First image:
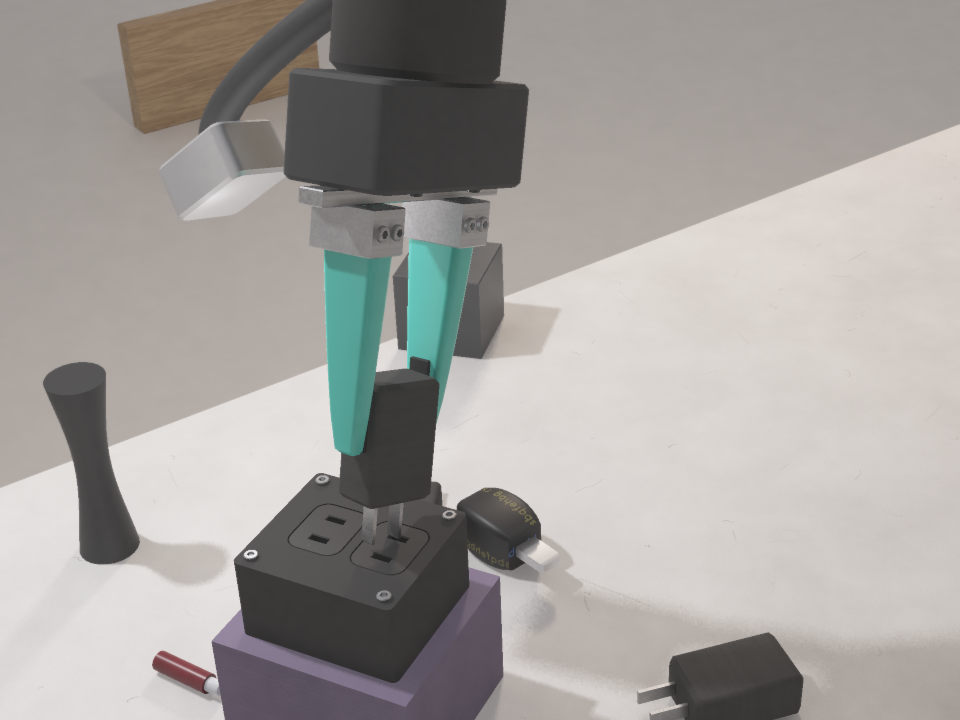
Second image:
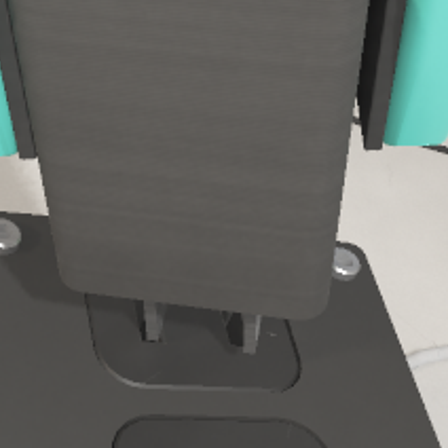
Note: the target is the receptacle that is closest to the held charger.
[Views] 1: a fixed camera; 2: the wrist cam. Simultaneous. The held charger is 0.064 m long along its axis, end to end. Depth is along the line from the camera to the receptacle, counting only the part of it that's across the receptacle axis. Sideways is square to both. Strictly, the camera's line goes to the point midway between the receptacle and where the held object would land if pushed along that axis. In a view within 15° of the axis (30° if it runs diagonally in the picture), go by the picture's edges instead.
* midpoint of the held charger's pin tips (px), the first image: (381, 539)
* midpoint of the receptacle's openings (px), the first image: (390, 547)
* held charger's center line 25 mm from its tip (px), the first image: (385, 476)
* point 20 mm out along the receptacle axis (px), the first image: (386, 505)
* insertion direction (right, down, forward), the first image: [0.03, 0.85, 0.53]
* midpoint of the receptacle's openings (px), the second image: (192, 320)
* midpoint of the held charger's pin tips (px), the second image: (204, 329)
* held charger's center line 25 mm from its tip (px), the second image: (202, 200)
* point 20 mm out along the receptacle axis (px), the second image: (243, 216)
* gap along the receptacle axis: 3 mm
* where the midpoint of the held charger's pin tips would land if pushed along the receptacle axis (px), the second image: (198, 341)
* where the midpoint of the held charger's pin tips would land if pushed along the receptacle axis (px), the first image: (381, 545)
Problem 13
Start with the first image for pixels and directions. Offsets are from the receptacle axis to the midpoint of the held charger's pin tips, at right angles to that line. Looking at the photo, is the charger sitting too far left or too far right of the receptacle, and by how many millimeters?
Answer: Too far left, 3 mm
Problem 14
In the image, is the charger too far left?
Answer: Yes
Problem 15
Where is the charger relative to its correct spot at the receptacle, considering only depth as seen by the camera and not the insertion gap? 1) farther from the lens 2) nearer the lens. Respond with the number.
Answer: 1
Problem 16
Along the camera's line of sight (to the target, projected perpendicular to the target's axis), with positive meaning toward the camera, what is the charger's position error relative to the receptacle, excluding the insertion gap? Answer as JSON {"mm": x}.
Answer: {"mm": -2}
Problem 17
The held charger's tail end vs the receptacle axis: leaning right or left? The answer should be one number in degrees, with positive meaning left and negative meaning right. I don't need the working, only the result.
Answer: -8.9
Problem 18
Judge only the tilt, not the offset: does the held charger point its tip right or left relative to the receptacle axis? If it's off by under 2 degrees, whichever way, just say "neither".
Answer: left
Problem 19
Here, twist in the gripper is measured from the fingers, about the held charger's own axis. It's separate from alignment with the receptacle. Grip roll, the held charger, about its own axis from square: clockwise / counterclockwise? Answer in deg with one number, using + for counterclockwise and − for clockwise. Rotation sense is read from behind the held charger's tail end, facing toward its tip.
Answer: -10.7
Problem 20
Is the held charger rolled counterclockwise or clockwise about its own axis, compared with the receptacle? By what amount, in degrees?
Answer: 20.8 degrees clockwise
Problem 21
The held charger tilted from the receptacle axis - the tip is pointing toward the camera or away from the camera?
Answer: toward
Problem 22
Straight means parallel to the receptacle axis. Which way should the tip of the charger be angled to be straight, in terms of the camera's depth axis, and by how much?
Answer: Away from the camera, 18.2°
